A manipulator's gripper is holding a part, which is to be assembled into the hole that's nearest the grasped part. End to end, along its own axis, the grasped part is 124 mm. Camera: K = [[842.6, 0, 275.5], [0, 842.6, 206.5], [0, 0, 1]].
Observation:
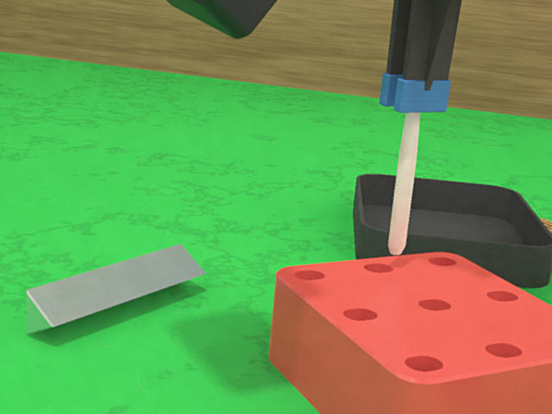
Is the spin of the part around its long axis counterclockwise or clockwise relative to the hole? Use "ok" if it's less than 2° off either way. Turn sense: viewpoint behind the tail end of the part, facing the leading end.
Counterclockwise
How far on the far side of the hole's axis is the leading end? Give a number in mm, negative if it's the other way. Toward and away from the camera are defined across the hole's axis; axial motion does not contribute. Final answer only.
+5.0
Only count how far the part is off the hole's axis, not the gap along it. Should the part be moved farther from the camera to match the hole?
No
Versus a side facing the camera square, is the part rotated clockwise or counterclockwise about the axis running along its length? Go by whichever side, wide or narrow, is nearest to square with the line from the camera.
Clockwise
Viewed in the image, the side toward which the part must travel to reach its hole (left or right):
Left
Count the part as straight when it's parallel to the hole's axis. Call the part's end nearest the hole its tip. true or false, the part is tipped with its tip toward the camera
true
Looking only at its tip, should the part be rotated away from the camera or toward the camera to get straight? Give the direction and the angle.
Away from the camera, 2°
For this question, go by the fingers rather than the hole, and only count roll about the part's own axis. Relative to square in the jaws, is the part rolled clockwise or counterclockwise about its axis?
Counterclockwise
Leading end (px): (395, 253)
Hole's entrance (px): (378, 268)
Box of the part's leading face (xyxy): [390, 251, 400, 255]
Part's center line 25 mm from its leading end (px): (402, 203)
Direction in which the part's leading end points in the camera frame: [-0.08, 0.96, 0.25]
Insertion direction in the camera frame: [-0.08, 0.95, 0.29]
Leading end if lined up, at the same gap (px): (380, 254)
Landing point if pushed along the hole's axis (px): (394, 266)
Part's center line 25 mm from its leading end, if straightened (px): (402, 203)
